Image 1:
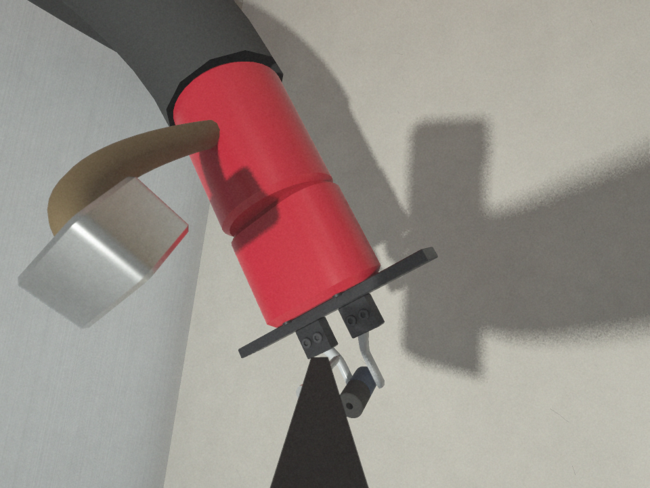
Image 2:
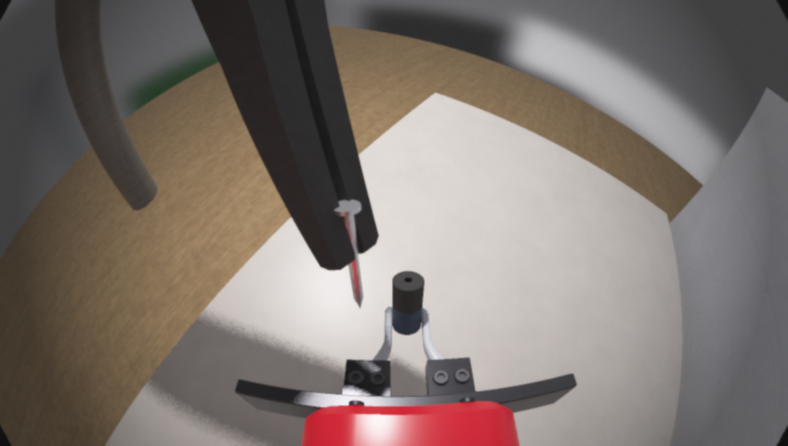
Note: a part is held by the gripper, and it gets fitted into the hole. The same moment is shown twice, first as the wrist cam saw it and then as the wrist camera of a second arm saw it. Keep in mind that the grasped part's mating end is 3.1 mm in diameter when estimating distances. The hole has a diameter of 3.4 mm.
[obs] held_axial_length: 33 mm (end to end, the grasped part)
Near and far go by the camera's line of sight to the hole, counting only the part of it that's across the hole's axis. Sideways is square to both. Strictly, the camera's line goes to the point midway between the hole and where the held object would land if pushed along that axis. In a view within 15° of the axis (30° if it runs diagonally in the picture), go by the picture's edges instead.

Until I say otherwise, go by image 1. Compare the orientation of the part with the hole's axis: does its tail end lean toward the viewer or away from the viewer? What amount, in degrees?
toward, 3°
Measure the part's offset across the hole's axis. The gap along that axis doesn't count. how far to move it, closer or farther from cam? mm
farther, 25.6 mm
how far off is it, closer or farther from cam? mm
closer, 25.6 mm
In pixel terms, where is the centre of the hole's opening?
[349, 406]
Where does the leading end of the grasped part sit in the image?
[339, 355]
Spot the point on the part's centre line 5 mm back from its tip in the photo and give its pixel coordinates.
[335, 360]
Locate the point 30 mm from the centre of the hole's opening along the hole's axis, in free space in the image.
[323, 450]
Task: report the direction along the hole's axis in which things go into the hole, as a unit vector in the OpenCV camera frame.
[0.40, -0.20, 0.90]
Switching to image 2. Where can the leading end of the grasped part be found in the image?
[360, 307]
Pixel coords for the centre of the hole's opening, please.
[408, 279]
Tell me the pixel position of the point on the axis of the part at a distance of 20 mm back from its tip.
[352, 253]
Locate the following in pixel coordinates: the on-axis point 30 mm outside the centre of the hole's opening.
[410, 208]
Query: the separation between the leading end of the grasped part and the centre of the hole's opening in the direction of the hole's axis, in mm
9.2 mm
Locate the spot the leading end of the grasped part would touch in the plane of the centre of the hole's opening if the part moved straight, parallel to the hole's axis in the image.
[362, 328]
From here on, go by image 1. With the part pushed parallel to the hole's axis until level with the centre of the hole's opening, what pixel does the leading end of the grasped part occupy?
[347, 345]
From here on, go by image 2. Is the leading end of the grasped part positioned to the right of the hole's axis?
no
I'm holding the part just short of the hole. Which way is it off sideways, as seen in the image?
Left.
